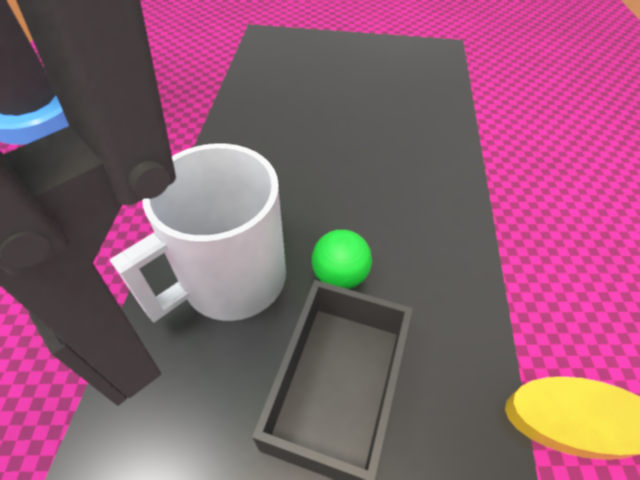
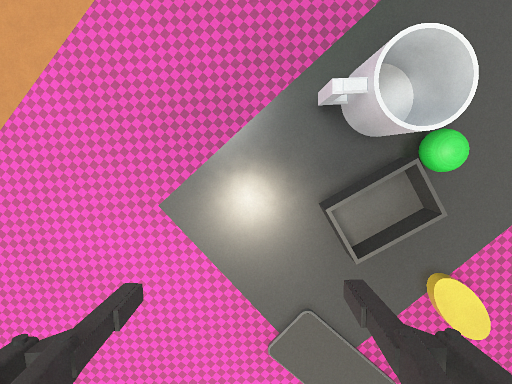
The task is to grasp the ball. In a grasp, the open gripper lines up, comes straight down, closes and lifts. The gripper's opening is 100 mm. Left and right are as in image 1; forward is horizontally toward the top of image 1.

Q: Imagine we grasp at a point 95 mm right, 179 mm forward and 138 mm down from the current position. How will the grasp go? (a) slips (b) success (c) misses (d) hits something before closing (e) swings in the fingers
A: c
